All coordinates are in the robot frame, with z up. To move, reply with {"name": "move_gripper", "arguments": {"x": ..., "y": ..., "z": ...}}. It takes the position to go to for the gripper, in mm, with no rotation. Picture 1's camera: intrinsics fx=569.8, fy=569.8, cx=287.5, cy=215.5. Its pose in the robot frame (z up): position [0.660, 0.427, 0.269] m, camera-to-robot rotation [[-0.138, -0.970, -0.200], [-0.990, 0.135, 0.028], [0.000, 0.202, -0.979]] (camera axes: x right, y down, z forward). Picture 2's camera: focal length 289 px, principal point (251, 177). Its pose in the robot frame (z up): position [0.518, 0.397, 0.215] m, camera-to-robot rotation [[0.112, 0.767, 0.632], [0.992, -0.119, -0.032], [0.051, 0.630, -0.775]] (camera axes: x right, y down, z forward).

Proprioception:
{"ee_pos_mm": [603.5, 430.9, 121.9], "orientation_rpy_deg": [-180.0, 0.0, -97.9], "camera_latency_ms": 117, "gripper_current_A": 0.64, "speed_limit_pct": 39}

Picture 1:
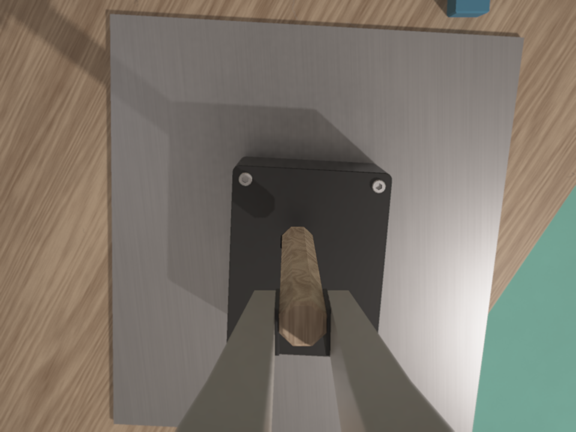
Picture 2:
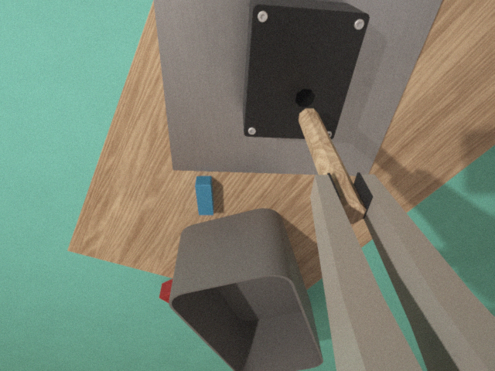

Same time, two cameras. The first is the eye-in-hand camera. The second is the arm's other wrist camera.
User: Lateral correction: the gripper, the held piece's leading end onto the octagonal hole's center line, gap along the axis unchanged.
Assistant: {"name": "move_gripper", "arguments": {"x": 598.8, "y": 432.2, "z": 121.9}}
